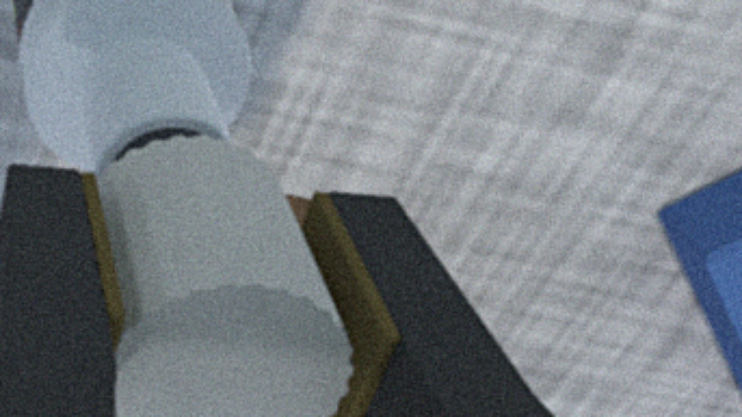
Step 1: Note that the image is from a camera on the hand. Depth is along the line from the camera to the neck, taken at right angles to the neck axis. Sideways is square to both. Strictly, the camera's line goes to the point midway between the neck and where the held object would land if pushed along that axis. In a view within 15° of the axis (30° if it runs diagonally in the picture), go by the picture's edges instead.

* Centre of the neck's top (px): (166, 178)
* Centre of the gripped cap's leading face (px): (178, 225)
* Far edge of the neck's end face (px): (182, 233)
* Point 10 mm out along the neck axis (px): (180, 227)
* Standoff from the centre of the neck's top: 9.1 mm
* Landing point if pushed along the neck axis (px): (165, 181)

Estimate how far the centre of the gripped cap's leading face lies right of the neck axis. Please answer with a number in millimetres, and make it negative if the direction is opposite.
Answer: -0.1

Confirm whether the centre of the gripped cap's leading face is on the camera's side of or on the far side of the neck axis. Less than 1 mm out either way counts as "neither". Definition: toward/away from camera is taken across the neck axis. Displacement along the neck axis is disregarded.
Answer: neither
